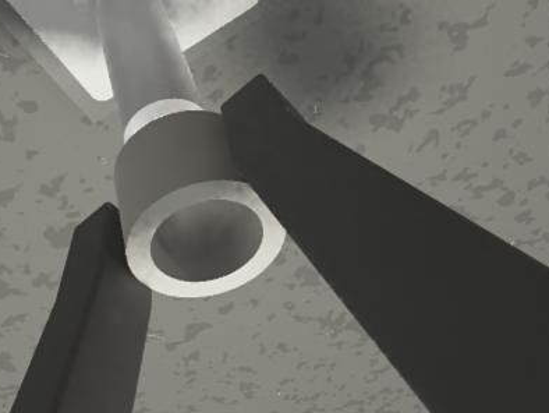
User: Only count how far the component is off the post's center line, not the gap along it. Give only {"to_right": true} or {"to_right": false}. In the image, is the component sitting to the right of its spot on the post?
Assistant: {"to_right": true}
